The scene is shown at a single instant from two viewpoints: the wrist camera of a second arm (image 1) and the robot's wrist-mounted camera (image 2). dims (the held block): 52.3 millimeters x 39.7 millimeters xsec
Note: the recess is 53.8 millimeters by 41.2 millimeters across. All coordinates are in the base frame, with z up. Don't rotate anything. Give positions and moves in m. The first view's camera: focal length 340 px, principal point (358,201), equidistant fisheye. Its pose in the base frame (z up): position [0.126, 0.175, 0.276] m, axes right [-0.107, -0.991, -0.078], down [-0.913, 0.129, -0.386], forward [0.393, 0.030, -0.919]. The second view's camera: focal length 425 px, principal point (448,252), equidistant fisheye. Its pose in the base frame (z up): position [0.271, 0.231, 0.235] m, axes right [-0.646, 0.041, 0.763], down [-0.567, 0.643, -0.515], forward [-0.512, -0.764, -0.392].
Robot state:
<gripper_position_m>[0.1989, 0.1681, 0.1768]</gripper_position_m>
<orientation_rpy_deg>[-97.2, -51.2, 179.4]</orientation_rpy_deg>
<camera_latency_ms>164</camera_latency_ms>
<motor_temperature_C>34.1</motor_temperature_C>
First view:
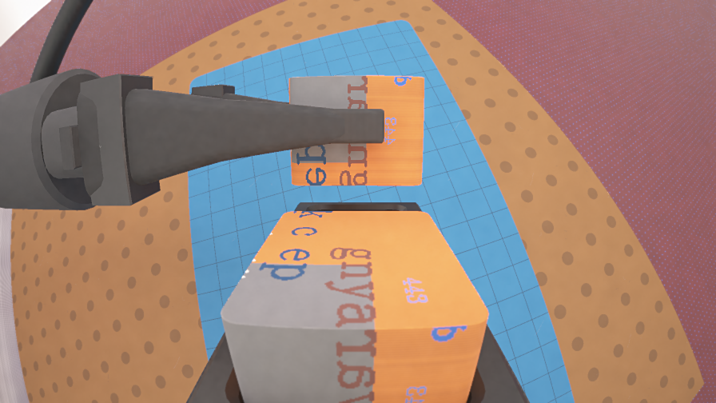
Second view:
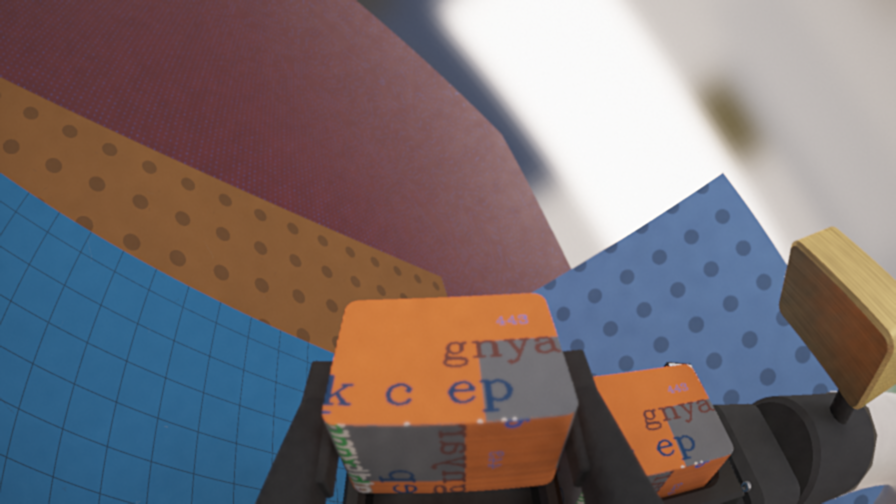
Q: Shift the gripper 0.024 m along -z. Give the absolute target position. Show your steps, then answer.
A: Now at [0.1989, 0.1681, 0.1768]
Move by [0.0000, 0.0000, -0.0240]
x: 0.1989 + 0.0000 = 0.1989
y: 0.1681 + 0.0000 = 0.1681
z: 0.1768 - 0.0240 = 0.1528
=> [0.1989, 0.1681, 0.1528]

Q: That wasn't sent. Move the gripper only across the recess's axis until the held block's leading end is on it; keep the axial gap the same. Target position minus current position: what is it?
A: [0.0004, 0.0001, -0.0005]
